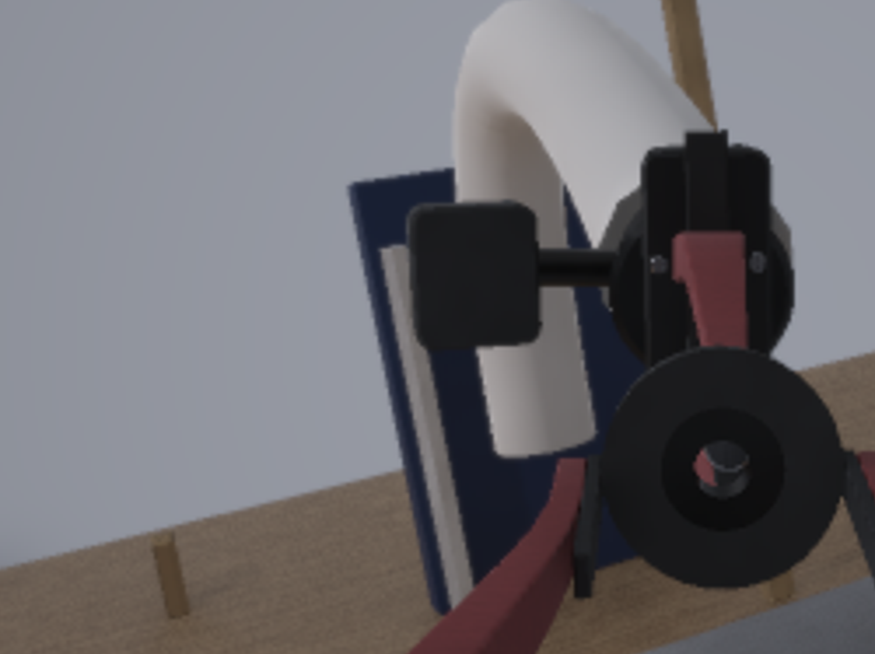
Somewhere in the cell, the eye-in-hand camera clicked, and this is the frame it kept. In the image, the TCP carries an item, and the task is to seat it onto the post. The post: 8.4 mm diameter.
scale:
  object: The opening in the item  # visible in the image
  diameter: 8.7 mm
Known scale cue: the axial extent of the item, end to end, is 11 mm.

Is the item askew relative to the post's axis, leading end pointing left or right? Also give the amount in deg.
0 degrees

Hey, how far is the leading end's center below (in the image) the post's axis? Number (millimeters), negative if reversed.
2.1

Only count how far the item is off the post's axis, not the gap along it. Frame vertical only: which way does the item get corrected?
Toward the top

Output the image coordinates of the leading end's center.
(719, 459)

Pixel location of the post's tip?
(729, 446)

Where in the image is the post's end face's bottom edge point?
(729, 468)

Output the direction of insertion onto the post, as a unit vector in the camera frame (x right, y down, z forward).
[0.01, -0.04, 1.00]

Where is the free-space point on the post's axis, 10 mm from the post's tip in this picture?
(732, 454)

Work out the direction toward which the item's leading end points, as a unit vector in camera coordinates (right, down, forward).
[0.01, -0.04, 1.00]

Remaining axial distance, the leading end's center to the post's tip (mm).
Unclear when looking along the axis: roughly 0 to 6 mm. A look from the side would settle it.

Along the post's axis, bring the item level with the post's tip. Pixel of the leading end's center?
(719, 459)
